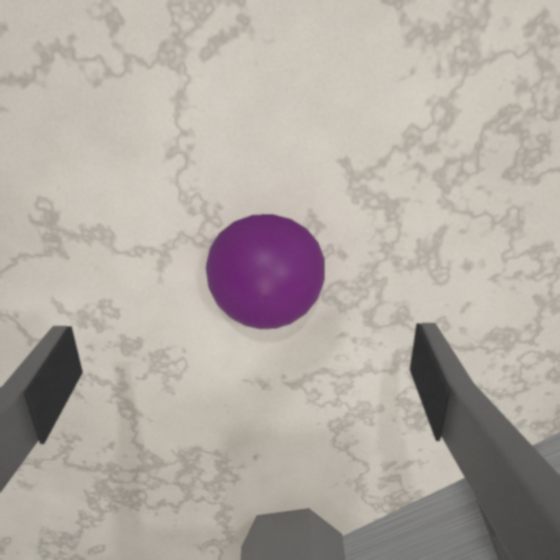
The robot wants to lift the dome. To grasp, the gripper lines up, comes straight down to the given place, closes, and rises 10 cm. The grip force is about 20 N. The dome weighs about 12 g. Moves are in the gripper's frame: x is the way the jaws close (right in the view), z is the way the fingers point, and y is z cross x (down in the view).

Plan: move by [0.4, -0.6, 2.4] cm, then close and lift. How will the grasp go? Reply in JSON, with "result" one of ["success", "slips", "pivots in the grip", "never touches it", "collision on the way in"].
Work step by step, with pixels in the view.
Open fingertips: [112, 290] and [409, 288]
Their height above the table: 1.5 cm
Way in: clear.
The fingers overlap it by 0.6 cm from their tips.
They meet a corner or a slope.
That's too steep for friction to hold.
Answer: {"result": "slips"}

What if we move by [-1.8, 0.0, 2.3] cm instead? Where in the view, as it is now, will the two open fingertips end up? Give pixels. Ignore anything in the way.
[49, 308] and [342, 306]

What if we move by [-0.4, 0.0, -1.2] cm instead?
[46, 376] and [406, 373]

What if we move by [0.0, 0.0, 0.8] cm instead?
[87, 333] and [405, 331]

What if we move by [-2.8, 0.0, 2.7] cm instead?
[21, 302] and [309, 300]

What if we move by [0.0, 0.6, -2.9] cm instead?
[41, 438] and [437, 435]

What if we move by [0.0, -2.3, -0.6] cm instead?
[51, 290] and [429, 287]

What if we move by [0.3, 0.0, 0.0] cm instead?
[88, 349] and [423, 346]
